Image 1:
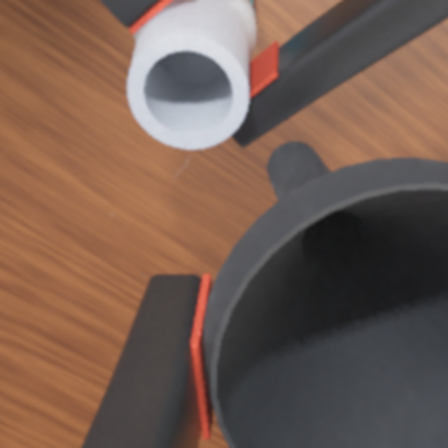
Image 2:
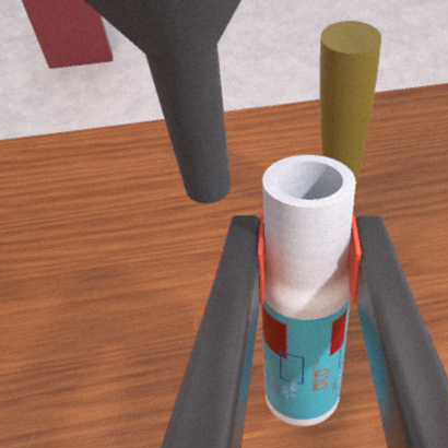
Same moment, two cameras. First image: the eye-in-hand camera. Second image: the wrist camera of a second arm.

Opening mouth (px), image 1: (188, 93)
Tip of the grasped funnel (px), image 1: (293, 167)
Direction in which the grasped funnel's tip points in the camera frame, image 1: [-0.25, -0.50, 0.83]
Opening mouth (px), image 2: (309, 179)
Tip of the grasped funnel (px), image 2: (208, 187)
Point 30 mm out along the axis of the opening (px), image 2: (312, 66)
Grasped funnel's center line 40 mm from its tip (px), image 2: (179, 37)
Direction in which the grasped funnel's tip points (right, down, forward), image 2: [0.02, 0.61, 0.80]
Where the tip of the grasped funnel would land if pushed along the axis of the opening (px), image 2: (208, 192)
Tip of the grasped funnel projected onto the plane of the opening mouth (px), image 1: (293, 163)
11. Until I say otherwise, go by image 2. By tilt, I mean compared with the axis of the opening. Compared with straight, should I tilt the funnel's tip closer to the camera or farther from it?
Closer to the camera.
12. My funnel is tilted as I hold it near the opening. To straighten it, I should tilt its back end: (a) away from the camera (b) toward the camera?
a
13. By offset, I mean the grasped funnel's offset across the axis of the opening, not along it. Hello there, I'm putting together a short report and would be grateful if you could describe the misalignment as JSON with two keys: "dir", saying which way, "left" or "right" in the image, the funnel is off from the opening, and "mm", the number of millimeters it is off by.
{"dir": "left", "mm": 25}
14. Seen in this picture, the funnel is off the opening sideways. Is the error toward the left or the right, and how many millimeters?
Toward the left, 25 mm
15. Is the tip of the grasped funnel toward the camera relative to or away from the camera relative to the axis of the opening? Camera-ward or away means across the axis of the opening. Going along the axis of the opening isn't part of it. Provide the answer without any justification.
Toward
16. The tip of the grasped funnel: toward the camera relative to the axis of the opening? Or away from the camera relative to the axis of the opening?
Toward
